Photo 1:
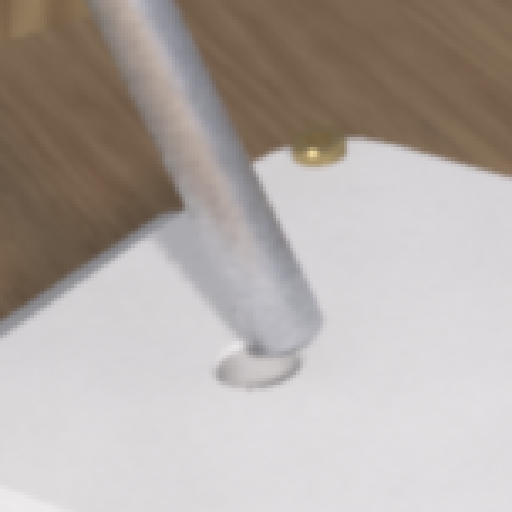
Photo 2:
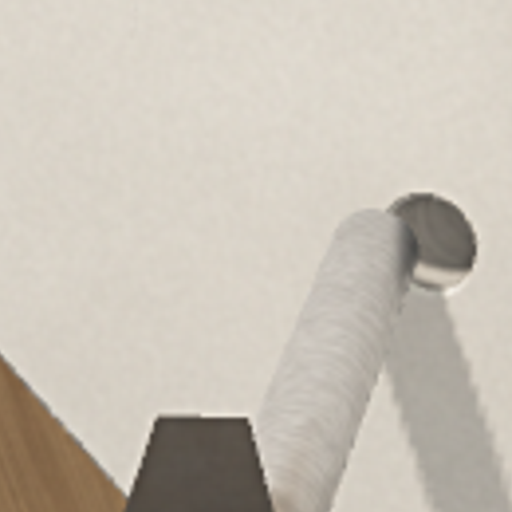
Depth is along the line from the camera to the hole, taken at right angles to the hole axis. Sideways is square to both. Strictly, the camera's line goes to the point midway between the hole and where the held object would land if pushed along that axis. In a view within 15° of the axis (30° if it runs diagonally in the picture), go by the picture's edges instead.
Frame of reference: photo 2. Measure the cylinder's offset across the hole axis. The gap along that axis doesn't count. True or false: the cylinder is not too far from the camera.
False

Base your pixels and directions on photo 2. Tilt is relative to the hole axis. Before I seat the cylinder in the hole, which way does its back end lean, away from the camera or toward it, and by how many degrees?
Toward the camera, by 10 degrees.

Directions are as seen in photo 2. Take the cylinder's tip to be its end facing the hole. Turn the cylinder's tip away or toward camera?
toward

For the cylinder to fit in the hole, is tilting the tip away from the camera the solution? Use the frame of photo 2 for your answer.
No

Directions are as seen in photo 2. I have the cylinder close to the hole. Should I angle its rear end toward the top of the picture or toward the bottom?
Top

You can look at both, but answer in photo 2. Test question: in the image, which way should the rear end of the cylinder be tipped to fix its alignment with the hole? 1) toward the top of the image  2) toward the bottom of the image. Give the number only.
1

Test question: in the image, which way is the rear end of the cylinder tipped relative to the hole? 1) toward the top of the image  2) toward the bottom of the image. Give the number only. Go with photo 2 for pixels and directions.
2

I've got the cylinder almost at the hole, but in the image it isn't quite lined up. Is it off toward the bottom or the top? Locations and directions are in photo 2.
top

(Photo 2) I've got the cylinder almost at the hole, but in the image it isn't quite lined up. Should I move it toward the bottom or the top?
bottom
